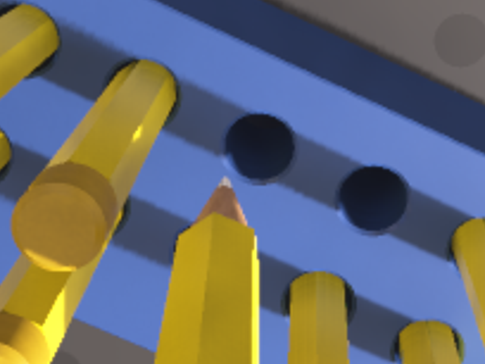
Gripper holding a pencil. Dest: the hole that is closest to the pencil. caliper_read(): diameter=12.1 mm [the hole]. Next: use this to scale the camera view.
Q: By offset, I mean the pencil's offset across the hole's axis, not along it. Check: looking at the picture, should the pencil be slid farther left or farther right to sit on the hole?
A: Farther right

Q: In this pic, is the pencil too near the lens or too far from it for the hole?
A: Too near

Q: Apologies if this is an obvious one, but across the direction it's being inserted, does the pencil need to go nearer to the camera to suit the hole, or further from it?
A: further

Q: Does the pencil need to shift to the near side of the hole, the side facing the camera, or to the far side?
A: far

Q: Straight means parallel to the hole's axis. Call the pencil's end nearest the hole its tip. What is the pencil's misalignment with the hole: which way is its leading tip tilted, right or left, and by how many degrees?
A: Left, 3 degrees

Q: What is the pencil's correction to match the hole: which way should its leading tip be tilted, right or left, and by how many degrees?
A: Right, 3 degrees

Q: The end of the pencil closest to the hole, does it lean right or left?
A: It leans left.
